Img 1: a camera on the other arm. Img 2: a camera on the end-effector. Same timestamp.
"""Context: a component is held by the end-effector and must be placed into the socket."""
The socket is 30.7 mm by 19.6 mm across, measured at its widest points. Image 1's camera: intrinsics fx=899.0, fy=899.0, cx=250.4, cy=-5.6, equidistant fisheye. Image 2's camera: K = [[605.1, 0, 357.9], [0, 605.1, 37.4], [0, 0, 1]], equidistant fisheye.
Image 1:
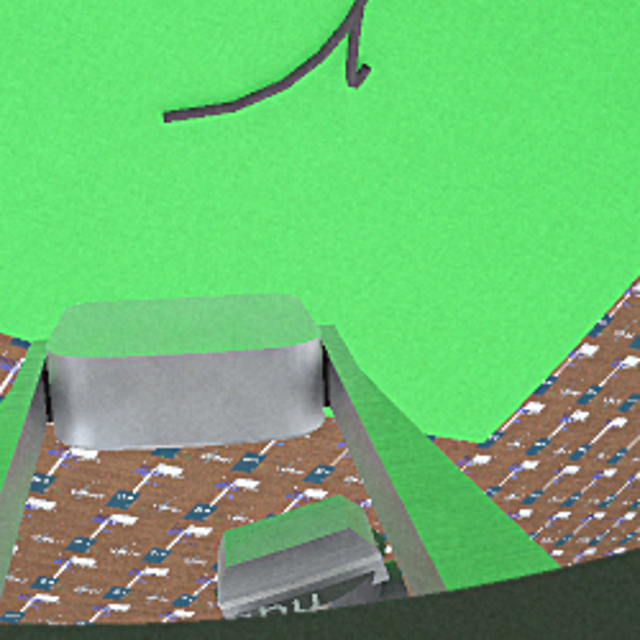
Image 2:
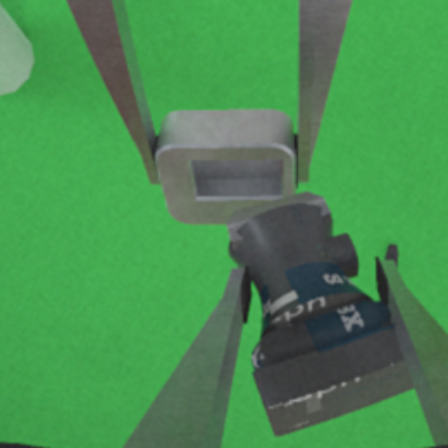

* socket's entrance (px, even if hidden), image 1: (208, 413)
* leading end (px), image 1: (284, 530)
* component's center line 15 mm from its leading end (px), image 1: (308, 590)
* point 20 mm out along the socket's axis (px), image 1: (214, 505)
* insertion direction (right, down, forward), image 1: [-0.05, -0.99, 0.11]
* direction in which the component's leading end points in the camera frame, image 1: [-0.33, -0.94, 0.10]
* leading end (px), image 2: (272, 215)
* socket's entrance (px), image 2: (237, 180)
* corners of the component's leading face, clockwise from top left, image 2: (233, 211), (306, 190), (308, 219), (239, 239)
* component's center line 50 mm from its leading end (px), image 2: (329, 350)
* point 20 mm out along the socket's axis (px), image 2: (236, 226)
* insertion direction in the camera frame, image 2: [-0.11, -0.58, 0.80]
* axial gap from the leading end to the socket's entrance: 22.4 mm
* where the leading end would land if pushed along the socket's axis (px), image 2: (271, 163)
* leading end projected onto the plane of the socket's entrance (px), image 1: (278, 423)

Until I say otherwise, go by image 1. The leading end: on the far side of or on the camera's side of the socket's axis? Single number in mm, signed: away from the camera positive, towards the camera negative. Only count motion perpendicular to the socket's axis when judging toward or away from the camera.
-8.0

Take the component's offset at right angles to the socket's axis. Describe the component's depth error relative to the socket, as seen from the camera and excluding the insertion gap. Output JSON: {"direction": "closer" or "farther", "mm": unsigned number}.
{"direction": "closer", "mm": 8.0}

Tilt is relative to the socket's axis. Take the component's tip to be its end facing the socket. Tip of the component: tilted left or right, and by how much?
Left by 16°

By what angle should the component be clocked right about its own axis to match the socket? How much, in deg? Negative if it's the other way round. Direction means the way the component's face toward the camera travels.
3

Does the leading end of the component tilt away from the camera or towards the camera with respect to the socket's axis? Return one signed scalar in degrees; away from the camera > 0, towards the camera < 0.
0

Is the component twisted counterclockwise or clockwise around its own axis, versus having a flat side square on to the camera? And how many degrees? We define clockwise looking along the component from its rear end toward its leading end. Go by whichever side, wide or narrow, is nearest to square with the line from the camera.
counterclockwise, 5°
